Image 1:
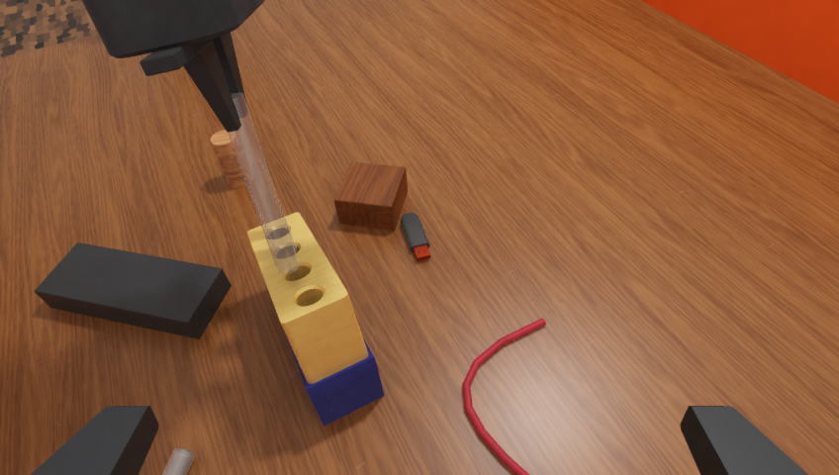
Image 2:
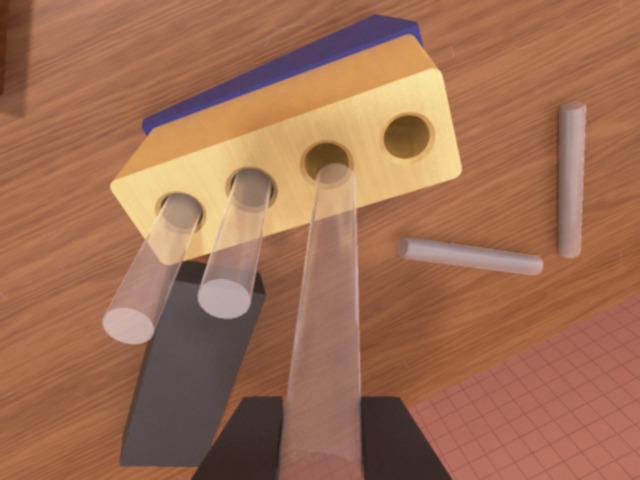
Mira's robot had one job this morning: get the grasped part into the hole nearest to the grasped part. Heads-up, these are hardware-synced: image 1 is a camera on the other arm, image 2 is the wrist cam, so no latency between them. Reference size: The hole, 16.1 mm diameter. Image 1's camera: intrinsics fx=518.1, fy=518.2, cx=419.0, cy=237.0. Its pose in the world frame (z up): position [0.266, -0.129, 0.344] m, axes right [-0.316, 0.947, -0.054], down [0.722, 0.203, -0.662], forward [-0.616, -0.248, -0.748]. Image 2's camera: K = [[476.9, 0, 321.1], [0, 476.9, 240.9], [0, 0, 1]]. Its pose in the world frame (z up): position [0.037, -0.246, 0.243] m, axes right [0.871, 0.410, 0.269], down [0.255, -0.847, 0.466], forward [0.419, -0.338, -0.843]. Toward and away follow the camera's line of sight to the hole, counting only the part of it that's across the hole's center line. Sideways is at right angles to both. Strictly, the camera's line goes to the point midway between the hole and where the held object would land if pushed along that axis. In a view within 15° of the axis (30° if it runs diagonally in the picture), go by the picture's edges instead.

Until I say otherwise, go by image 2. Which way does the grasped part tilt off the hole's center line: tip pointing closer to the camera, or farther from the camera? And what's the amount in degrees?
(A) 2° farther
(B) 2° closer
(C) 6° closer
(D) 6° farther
A
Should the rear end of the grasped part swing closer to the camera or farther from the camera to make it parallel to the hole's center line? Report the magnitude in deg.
2° farther
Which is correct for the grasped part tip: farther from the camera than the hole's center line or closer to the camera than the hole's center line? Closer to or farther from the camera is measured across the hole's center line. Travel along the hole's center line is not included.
Farther
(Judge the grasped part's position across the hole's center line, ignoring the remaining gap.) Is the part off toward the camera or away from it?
away
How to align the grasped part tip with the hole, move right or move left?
Left
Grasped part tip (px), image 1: x=289, y=268
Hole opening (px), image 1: x=297, y=271
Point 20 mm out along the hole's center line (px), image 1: x=286, y=245
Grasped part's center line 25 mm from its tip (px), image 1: x=277, y=234
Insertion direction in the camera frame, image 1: [0.18, 0.82, 0.54]
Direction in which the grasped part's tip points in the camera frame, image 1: [0.16, 0.85, 0.50]
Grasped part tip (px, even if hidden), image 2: x=335, y=180
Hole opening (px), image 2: x=326, y=165
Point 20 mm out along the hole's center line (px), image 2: x=327, y=193
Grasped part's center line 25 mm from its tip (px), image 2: x=333, y=216
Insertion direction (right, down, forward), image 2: [0.00, -0.57, 0.82]
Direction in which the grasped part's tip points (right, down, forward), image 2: [0.05, -0.54, 0.84]
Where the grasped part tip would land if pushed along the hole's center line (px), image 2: x=335, y=173
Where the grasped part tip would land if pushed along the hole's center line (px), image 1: x=291, y=275
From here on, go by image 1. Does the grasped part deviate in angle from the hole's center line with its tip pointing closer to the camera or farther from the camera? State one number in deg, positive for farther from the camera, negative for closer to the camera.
-2
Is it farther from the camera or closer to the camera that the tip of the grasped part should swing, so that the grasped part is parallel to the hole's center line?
Farther
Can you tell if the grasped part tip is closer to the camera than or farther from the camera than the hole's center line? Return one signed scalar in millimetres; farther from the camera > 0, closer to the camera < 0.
-2.1
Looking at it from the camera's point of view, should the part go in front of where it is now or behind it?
behind
